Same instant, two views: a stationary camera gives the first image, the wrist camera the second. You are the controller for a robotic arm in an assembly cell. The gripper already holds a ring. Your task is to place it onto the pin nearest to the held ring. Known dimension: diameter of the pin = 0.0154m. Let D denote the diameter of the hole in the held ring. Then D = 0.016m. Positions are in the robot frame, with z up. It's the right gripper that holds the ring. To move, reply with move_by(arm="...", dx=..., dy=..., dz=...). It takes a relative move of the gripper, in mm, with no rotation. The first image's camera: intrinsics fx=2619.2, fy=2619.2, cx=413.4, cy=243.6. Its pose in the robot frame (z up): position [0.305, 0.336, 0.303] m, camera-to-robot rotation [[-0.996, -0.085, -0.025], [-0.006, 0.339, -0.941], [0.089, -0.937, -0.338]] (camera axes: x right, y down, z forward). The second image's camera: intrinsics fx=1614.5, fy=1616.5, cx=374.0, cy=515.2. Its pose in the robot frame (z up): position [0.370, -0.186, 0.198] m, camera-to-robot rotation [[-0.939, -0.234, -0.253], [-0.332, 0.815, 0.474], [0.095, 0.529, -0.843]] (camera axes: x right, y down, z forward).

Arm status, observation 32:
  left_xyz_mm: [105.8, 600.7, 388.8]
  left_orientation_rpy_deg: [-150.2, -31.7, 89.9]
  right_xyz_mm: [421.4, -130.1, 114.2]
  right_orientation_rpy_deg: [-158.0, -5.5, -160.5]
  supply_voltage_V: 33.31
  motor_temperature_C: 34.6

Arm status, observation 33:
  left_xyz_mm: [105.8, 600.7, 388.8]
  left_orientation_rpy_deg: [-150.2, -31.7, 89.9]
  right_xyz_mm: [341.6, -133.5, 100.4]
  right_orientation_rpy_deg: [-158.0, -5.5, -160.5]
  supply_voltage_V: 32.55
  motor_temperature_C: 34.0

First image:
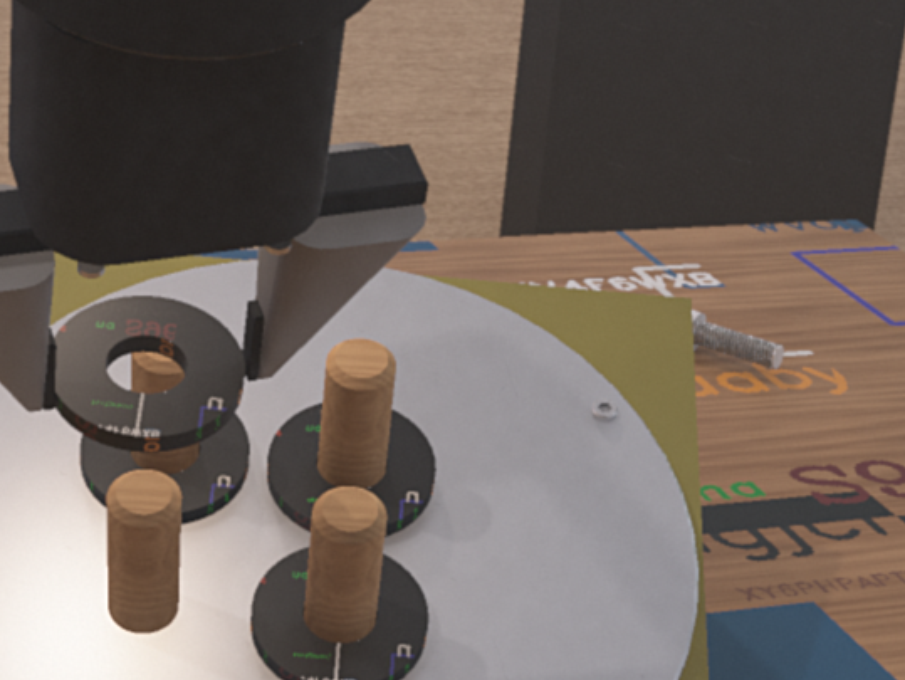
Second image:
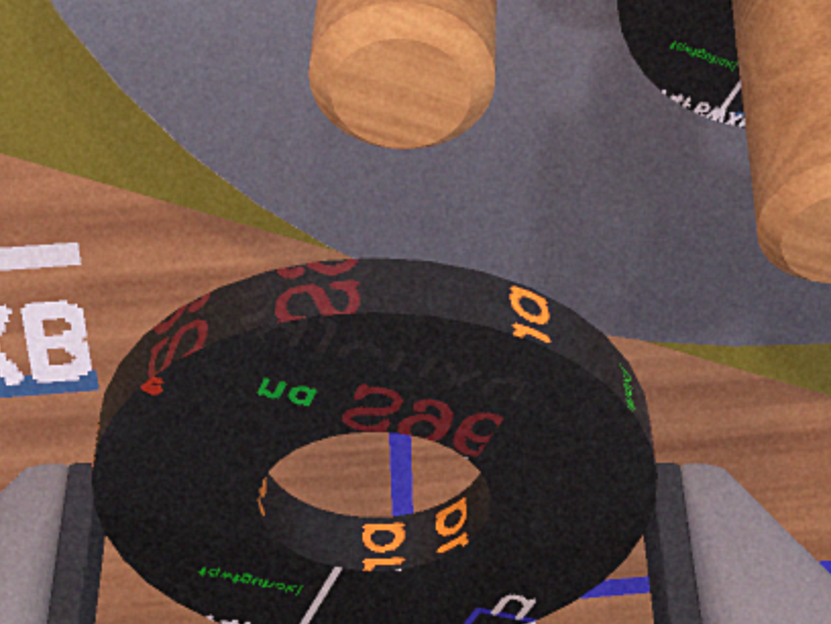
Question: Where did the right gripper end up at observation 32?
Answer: [421.4, -130.1, 114.2]

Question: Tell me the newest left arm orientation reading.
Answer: [-150.2, -31.7, 89.9]

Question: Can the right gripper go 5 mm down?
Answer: move_by(arm="right", dx=0.0, dy=0.0, dz=-5.0)

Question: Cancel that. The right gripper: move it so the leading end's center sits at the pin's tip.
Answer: move_by(arm="right", dx=0.2, dy=-16.0, dz=-31.6)
